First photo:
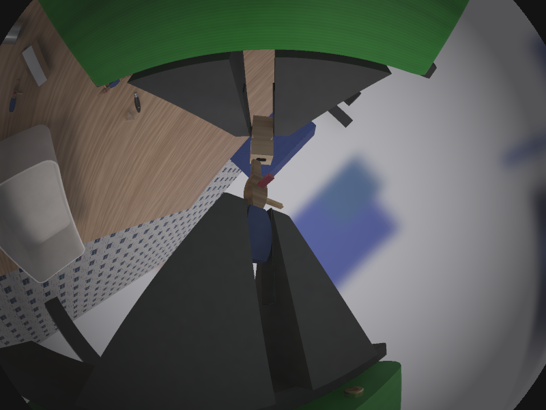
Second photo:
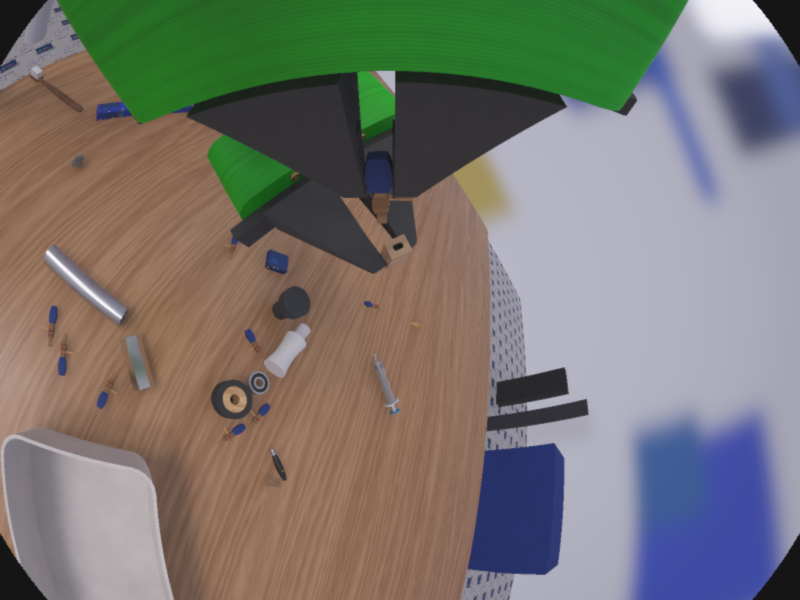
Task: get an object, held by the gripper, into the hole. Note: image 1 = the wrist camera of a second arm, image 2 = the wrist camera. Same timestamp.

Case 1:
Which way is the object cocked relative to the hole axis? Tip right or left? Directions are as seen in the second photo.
right

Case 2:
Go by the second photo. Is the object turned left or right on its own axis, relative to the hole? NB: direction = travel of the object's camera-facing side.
left

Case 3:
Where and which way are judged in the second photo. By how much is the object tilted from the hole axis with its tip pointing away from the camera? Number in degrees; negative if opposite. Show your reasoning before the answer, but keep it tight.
Tip at (382, 221)
30 mm back along its center line: (378, 168)
If it were straight, that would be at (391, 186)
The difference has a component of 14.4 px away from the camera
At about 3.03 px/mm, that's 14.4 / 3.03 = 4.8 mm
Its back end leans asin(4.8 / 30) = 9° that way, so its tip points towards the camera
So: -9

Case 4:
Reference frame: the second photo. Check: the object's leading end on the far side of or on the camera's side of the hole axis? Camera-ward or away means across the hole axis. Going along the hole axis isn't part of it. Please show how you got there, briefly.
The second photo: tip at (382, 221), hole at (398, 246)
The first photo: tip at (256, 161), hole at (261, 159)
Let g be the gap along the axis, d the offset away from the second photo's camera, and s the offset to the right in the second photo
s ≈ -9.1 mm
In the second photo it looks 5.6 mm out along the axis: 0.29 g + 0.95 d + 0.13 s = 5.6
In the first photo it looks 0.7 mm out along the axis: 0.85 g - 0.33 d + 0.42 s = 0.7
Solving: g = 7.2 mm, d = 4.9 mm
So: far side
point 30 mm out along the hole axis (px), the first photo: (259, 231)
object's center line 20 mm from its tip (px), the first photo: (255, 209)
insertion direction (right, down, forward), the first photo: [-0.01, -0.95, 0.32]
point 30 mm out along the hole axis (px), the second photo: (411, 221)
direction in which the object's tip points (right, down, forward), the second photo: [-0.02, 0.28, 0.96]
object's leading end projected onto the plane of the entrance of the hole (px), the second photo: (380, 227)
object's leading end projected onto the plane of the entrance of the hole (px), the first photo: (256, 145)
